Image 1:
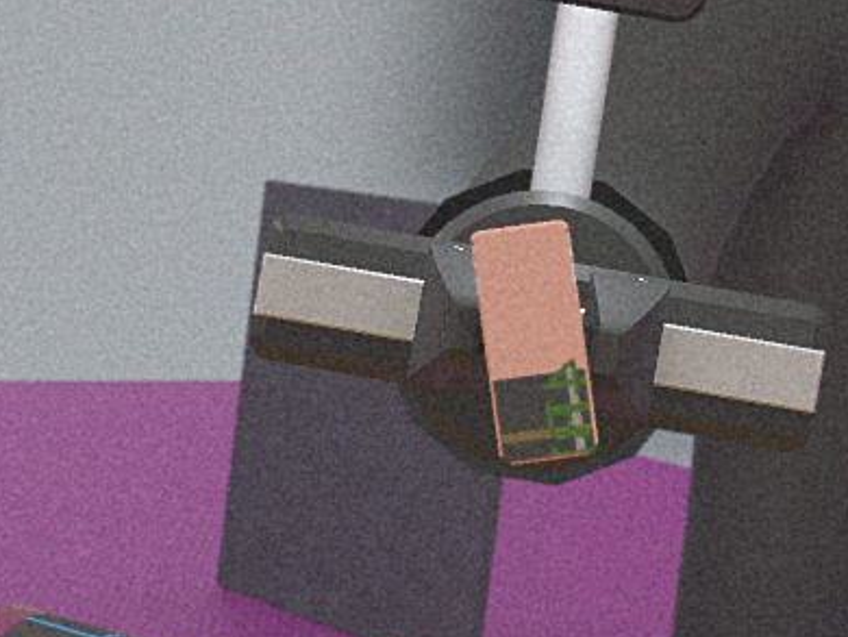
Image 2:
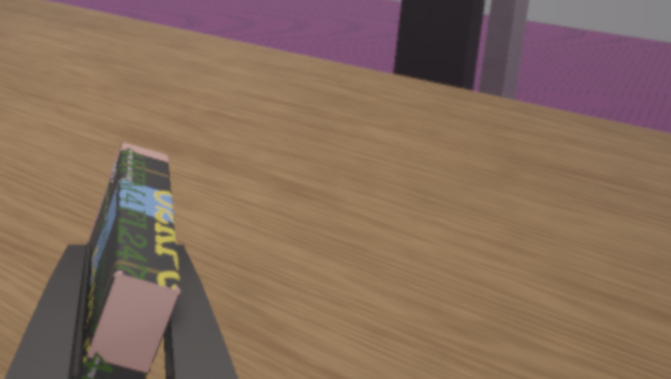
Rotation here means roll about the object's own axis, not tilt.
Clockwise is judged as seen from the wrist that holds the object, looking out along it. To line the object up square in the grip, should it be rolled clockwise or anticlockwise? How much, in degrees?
17.8° anticlockwise
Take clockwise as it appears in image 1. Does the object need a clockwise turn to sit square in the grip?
Yes
